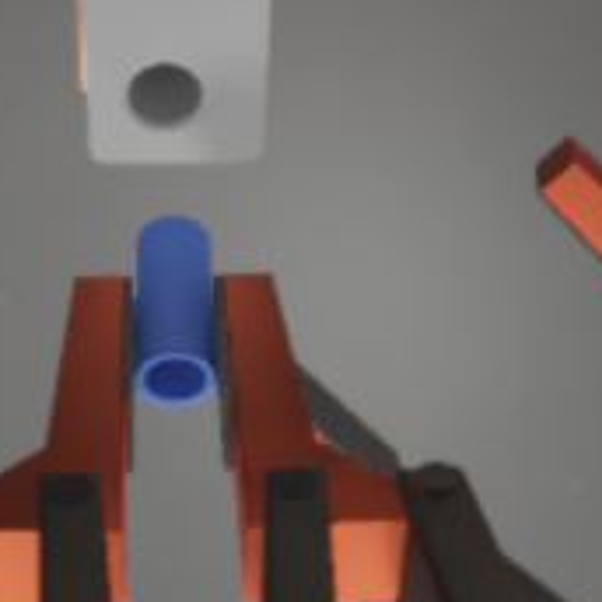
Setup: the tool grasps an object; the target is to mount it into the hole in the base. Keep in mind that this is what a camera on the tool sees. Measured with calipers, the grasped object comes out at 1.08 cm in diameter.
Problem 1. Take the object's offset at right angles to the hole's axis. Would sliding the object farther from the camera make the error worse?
Yes
